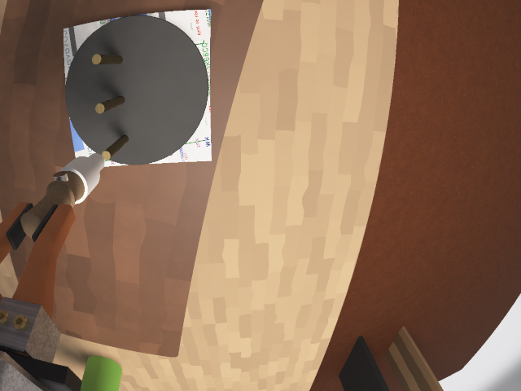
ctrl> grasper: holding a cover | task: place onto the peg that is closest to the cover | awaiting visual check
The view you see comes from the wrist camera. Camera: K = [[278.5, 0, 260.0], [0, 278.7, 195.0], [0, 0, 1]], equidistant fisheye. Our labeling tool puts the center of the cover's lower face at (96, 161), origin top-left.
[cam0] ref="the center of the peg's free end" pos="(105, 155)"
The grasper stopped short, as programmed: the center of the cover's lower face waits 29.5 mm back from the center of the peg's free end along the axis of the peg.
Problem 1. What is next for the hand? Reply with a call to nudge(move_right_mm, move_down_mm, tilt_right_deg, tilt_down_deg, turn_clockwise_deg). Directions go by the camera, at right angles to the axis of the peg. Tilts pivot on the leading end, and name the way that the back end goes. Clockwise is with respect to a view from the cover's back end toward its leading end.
nudge(-4.9, 4.6, 0, 0, 0)
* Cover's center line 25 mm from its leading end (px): (82, 174)
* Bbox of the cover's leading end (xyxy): [88, 153, 104, 170]
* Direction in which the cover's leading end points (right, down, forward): [-0.15, -0.44, 0.89]
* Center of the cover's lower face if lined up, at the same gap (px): (92, 168)
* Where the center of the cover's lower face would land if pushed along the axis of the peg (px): (110, 149)
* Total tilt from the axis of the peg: 0°
